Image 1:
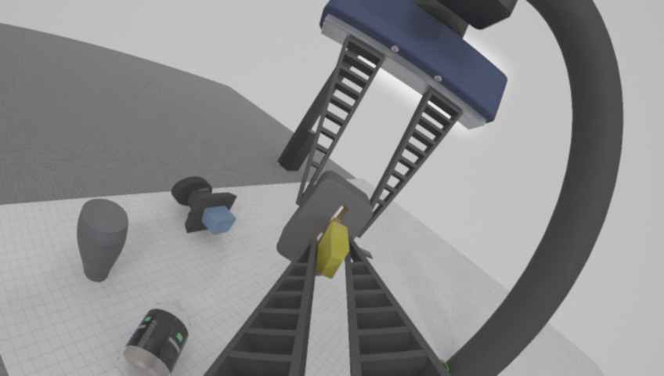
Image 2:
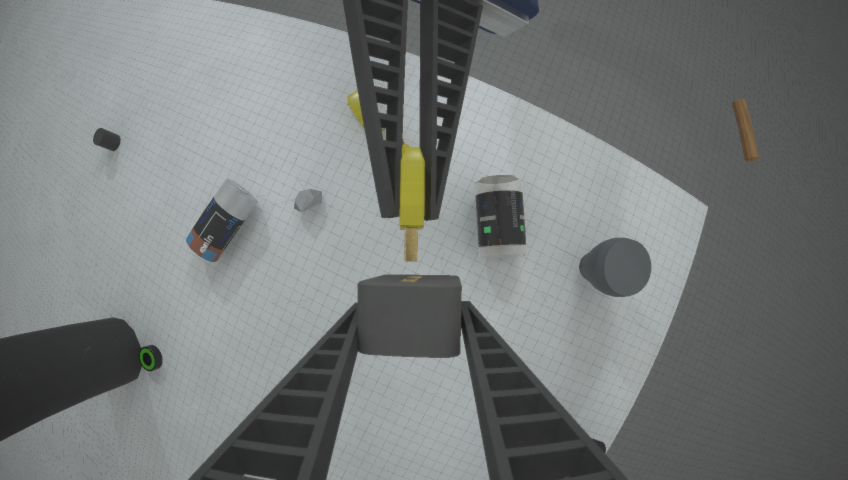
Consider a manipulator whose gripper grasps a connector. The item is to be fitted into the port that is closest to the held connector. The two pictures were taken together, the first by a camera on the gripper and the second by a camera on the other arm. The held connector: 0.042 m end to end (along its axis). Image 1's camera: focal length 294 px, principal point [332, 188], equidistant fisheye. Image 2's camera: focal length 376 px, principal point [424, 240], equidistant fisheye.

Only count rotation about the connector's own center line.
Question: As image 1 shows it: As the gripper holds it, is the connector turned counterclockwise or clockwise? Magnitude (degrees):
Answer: 28° clockwise
